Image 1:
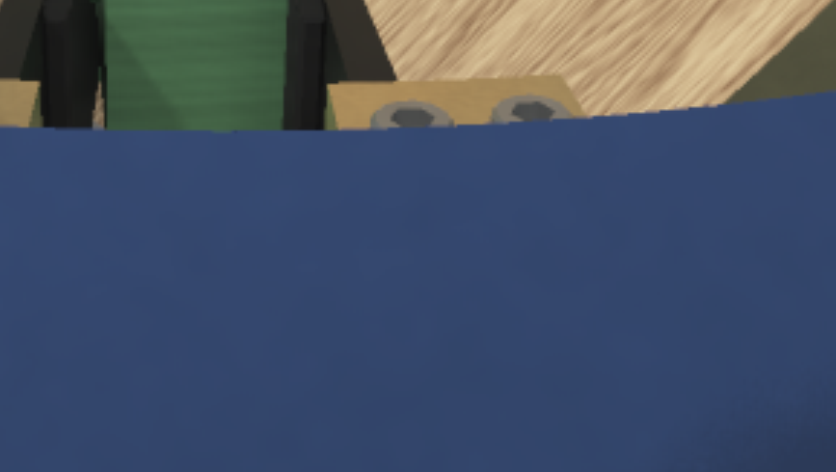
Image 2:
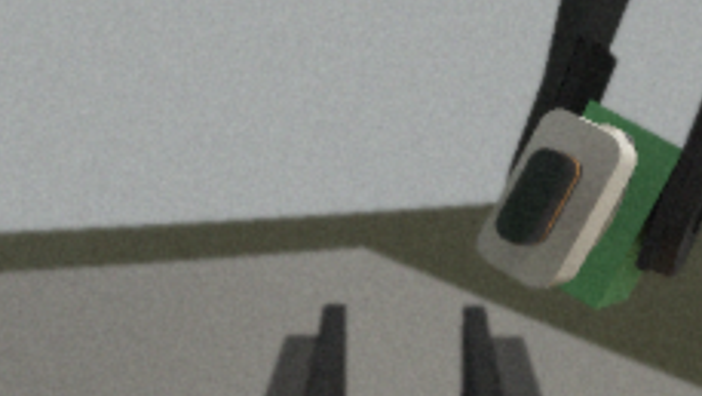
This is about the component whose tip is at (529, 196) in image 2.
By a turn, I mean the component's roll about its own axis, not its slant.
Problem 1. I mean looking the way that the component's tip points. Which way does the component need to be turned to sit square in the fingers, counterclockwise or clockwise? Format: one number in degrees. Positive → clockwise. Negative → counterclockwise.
+6.3
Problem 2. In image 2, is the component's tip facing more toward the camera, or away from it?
Toward
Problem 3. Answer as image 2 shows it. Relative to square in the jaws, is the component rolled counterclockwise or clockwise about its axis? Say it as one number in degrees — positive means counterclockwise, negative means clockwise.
-6.3
